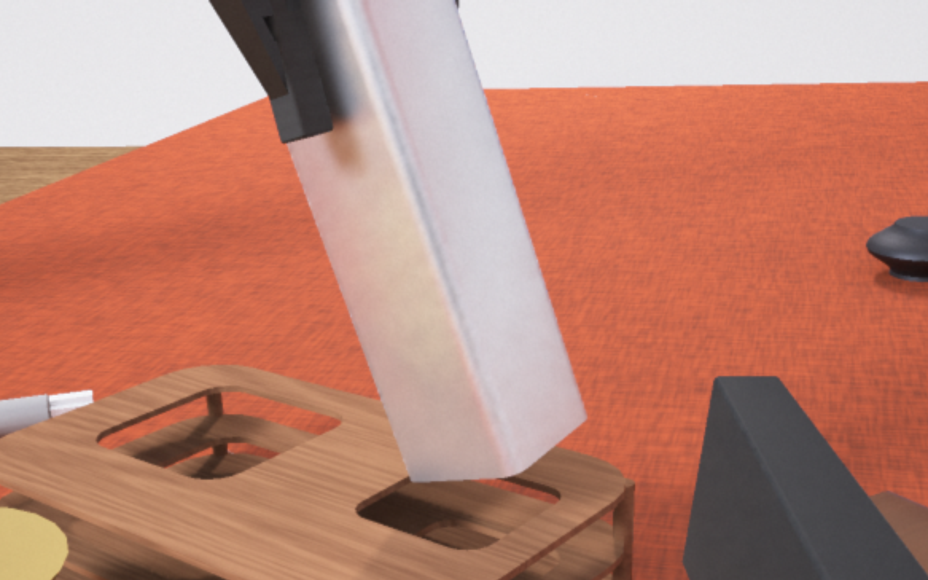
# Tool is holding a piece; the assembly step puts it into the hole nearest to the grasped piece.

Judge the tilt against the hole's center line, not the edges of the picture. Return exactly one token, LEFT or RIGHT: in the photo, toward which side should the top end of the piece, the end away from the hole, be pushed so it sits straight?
RIGHT
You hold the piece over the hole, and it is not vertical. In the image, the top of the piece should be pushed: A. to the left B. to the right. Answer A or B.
B
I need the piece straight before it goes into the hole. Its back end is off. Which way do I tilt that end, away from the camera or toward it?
Toward the camera.
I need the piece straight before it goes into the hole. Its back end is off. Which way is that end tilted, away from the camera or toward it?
Away from the camera.
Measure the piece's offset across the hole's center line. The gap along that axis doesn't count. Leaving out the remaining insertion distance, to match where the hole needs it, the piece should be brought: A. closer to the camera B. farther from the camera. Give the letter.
A
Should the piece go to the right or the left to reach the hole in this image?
The left
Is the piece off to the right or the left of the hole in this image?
The right
